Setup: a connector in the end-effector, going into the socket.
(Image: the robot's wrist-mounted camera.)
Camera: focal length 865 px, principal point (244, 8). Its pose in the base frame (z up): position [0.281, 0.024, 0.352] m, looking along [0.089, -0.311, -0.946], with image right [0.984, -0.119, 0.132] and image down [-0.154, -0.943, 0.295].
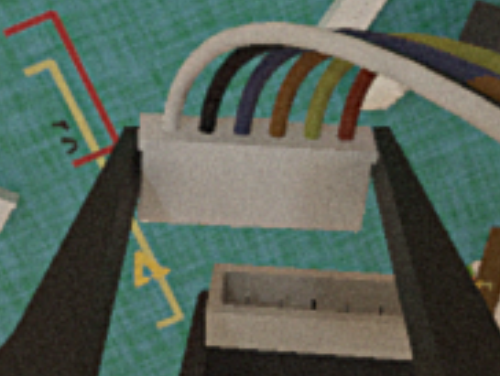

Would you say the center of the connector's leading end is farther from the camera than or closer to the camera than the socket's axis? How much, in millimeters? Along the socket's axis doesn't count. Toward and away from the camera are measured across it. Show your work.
Leading end at (248, 213), socket at (331, 294)
Gap along the axis ≈ 15.2 mm
Pushed straight in, it lands at (247, 283)
Its miss has a component of 5.6 px farther from the camera
Scale that way ≈ 3.64 px/mm
Offset = 5.6 / 3.64 = 1.5 mm
Final answer: 1.5 mm farther
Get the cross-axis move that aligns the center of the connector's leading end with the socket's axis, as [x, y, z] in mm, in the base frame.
[14.5, -2.2, 4.7]
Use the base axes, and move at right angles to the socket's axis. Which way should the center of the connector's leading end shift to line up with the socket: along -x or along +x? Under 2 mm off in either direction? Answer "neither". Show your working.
Move right ≈ 15.3 mm, along [0.97, -0.14, 0.21]
Move farther from the camera ≈ -1.5 mm, along [0.21, 0.04, -0.98]
x: 15.3 × 0.97 + -1.5 × 0.21 = 14.5 mm
Final answer: +x
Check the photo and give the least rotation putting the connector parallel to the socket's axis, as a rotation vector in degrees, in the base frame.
[0, 0, 5]
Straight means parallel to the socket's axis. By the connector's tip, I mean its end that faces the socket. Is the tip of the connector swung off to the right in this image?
No.
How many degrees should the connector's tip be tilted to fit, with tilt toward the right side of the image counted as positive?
5°
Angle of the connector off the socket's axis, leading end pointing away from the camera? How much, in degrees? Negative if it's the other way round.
-1
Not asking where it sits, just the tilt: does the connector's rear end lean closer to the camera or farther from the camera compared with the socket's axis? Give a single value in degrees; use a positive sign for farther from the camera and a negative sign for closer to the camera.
1
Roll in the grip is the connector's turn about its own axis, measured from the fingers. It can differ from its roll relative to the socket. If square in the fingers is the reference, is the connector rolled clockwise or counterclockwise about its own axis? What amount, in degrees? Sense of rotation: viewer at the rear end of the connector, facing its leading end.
6° counterclockwise
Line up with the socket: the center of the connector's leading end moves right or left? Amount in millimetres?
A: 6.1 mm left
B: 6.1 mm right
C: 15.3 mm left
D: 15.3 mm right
D
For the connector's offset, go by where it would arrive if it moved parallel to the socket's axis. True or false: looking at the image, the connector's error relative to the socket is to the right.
False
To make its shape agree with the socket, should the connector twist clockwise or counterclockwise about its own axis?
clockwise
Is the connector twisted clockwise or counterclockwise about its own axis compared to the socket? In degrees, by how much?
9° counterclockwise
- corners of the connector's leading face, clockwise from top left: (138, 194), (351, 204), (361, 232), (136, 222)
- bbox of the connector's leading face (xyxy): [136, 194, 361, 232]
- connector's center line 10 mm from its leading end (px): (255, 164)
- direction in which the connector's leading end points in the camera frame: [-0.11, 0.93, 0.35]
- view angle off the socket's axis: 51°
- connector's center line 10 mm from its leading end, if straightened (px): (249, 164)
